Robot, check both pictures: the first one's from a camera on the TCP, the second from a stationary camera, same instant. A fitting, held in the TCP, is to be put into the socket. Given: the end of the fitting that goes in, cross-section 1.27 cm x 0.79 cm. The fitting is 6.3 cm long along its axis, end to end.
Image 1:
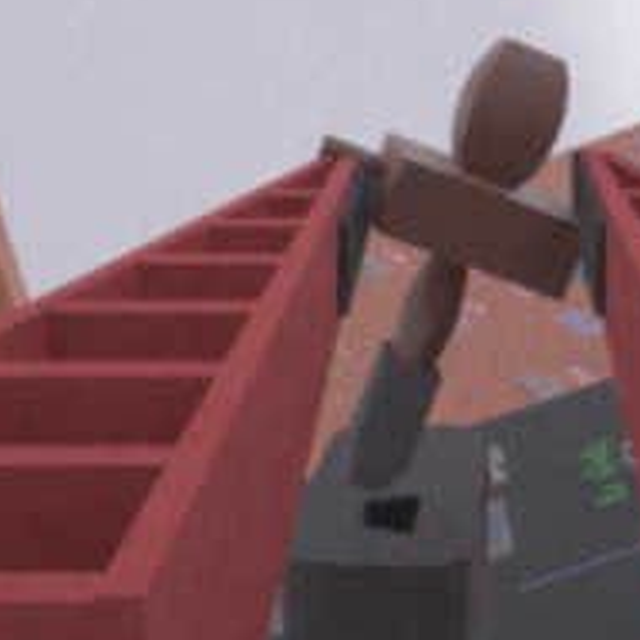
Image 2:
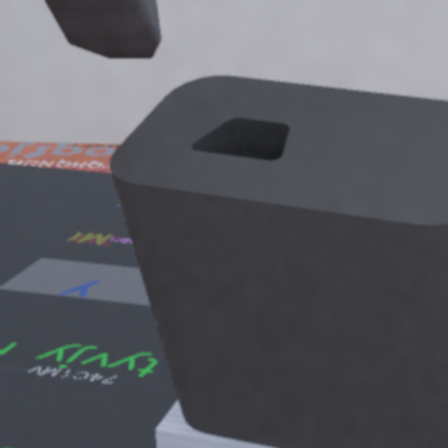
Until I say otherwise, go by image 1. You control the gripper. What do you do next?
Tilt the fitting's back end 22 degrees left and 2 degrees towards the camera, pivoting on its tip. Roll it 12 degrees clockwise, as seen from its back end. Shift the fitting 4 mm right and 15 mm away from the camera. Then guide it straight in.

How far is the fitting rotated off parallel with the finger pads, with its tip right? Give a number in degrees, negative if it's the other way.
-22
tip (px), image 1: (361, 481)
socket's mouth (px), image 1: (389, 512)
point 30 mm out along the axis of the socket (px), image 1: (390, 311)
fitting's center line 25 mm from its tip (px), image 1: (430, 309)
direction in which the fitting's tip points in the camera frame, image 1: [-0.37, 0.93, -0.03]
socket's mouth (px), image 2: (247, 137)
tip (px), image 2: (132, 46)
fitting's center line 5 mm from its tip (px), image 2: (120, 22)
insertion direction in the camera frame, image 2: [0.12, 0.76, 0.63]
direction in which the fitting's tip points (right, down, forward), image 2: [0.16, 0.47, 0.87]
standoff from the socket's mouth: 11 mm
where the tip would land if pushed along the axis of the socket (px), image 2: (152, 117)
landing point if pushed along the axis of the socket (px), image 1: (361, 560)

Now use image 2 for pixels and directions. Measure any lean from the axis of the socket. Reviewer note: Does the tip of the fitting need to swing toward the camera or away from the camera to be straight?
The tip needs to swing 20° toward the camera.

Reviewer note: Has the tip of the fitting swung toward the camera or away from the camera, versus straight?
The tip has swung 20° away from the camera.
